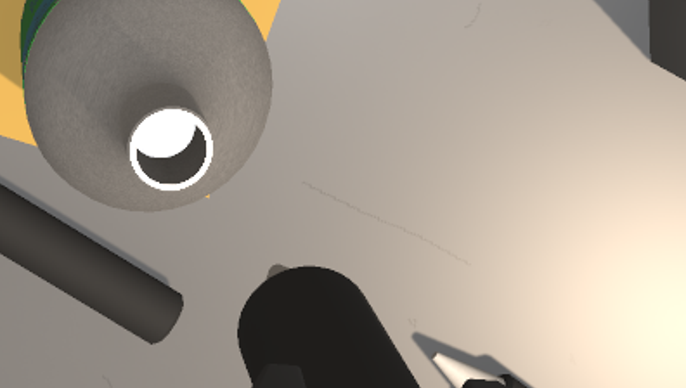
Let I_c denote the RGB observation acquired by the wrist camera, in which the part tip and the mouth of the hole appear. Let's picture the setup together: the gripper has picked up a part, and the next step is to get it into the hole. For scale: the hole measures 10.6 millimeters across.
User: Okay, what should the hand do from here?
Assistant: Shift the part 4 mm left and 6 mm toward the bottom of the picture. Then slide it straight in.

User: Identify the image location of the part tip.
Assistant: (277, 272)

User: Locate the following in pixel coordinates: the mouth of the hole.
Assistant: (171, 150)

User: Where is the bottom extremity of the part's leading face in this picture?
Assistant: (276, 281)

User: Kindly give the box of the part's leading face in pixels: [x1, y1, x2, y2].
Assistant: [268, 264, 286, 281]

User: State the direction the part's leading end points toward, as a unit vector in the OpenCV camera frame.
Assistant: [0.00, -0.37, 0.93]

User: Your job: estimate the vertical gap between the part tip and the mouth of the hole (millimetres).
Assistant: 78 mm

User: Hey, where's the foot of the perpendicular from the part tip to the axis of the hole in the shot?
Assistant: (240, 329)

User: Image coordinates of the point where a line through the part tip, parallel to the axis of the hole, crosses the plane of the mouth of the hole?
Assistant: (196, 108)

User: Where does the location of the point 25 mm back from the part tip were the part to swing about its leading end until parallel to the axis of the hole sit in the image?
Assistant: (319, 358)
